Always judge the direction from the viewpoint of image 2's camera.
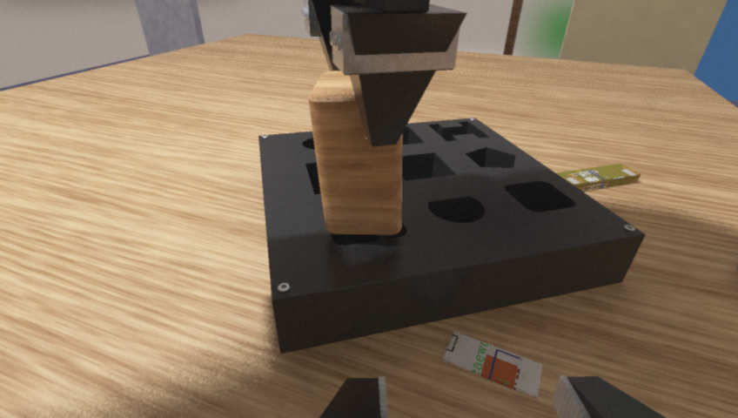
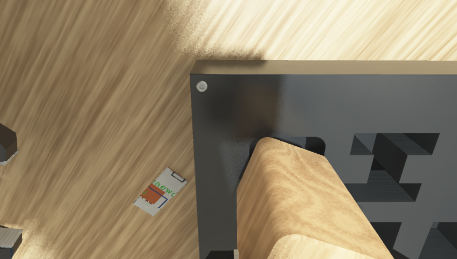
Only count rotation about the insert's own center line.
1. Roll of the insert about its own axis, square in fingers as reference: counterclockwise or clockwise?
clockwise
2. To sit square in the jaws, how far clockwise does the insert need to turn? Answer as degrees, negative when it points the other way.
-19.7
